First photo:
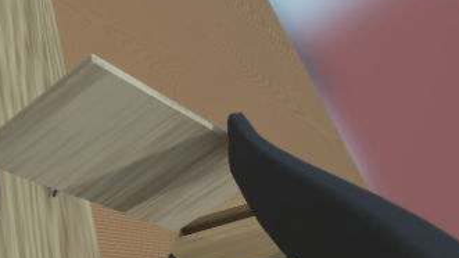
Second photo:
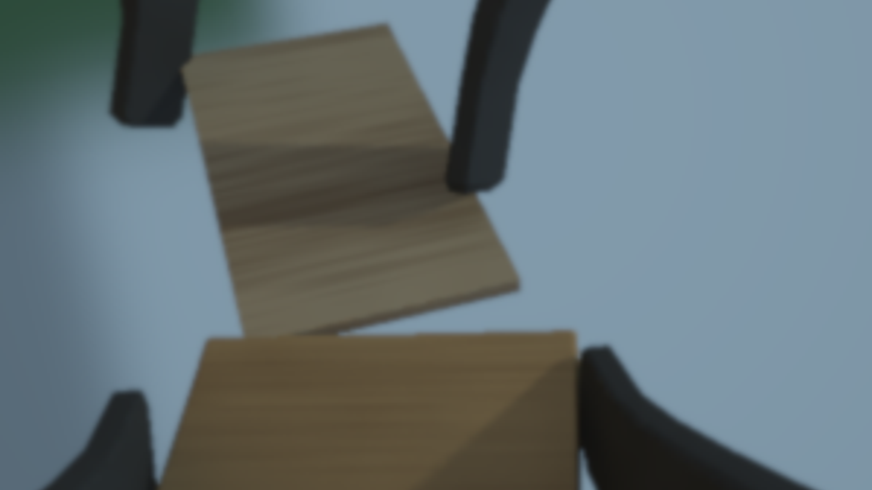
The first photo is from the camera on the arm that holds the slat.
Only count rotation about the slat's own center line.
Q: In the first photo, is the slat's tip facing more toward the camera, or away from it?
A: away
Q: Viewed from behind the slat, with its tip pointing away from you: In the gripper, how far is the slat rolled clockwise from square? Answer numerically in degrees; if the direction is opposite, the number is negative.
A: -7
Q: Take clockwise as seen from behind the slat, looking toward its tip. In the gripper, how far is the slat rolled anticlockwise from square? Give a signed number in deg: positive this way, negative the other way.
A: 7
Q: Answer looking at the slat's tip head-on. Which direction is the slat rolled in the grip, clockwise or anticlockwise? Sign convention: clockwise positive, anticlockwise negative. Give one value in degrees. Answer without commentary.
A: 7
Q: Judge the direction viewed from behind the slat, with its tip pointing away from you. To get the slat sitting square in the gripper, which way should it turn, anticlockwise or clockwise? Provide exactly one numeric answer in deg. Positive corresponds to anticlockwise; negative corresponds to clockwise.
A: -7
